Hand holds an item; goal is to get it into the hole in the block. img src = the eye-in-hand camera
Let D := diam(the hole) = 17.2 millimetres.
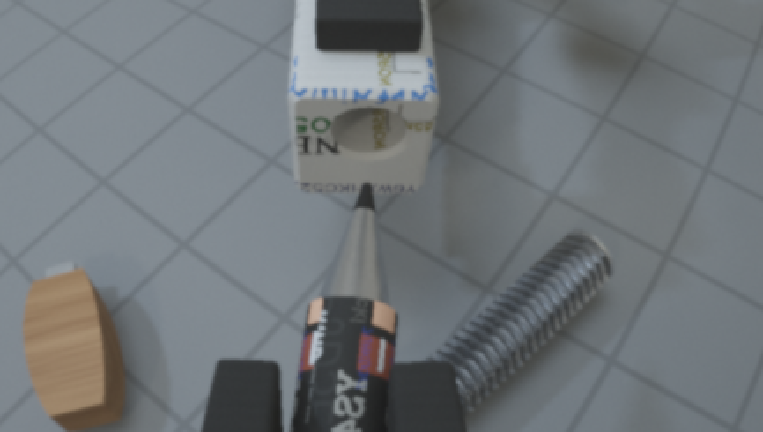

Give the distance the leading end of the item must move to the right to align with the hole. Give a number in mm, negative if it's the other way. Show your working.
Leading end at (367, 184), hole at (368, 135)
Gap along the axis ≈ 21.4 mm
Pushed straight in, it lands at (365, 100)
Its miss has a component of 2.0 px to the left
Scale that way ≈ 4.58 px/mm
Offset = 2.0 / 4.58 = 0.4 mm
Answer: 0.4
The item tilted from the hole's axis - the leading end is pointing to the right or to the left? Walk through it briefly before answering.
Leading end at (367, 184)
30 mm back along its center line: (350, 330)
If it were straight, that would be at (369, 329)
The difference has a component of 18.5 px to the left
At about 5.82 px/mm, that's 18.5 / 5.82 = 3.2 mm
Its back end leans asin(3.2 / 30) = 6° that way, so its leading end points to the right
Answer: Right
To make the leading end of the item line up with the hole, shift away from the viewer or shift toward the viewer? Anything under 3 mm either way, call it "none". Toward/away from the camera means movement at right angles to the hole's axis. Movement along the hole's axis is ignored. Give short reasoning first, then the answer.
Leading end at (367, 184), hole at (368, 135)
Gap along the axis ≈ 21.4 mm
Pushed straight in, it lands at (365, 100)
Its miss has a component of 35.3 px toward the viewer
Scale that way ≈ 2.88 px/mm
Offset = 35.3 / 2.88 = 12.3 mm
Answer: Away
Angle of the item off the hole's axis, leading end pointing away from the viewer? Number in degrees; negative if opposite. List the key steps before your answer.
Leading end at (367, 184)
30 mm back along its center line: (350, 330)
If it were straight, that would be at (369, 329)
The difference has a component of 1.3 px away from the viewer
At about 2.13 px/mm, that's 1.3 / 2.13 = 0.6 mm
Its back end leans asin(0.6 / 30) = 1° that way, so its leading end points toward the viewer
Answer: -1
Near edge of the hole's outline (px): (368, 111)
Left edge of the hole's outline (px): (330, 136)
